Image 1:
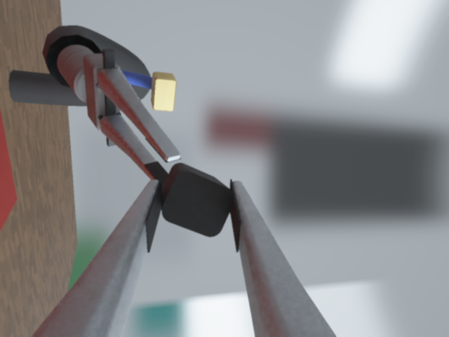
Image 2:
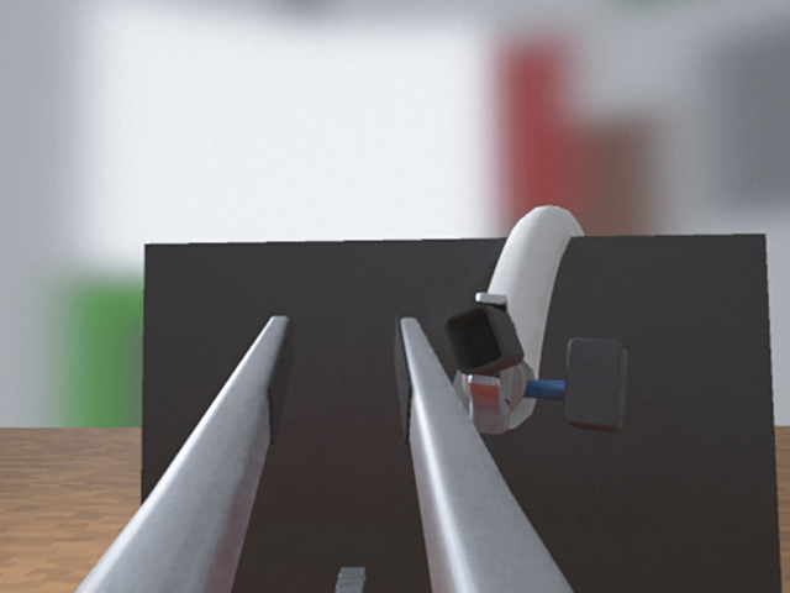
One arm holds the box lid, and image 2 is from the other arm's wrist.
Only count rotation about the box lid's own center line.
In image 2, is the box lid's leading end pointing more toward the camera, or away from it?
toward
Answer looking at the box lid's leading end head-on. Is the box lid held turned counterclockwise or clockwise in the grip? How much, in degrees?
counterclockwise, 24°
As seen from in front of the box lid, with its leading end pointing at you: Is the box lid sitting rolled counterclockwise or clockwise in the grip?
counterclockwise
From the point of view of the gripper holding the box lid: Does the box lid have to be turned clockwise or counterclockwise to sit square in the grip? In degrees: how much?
counterclockwise, 24°
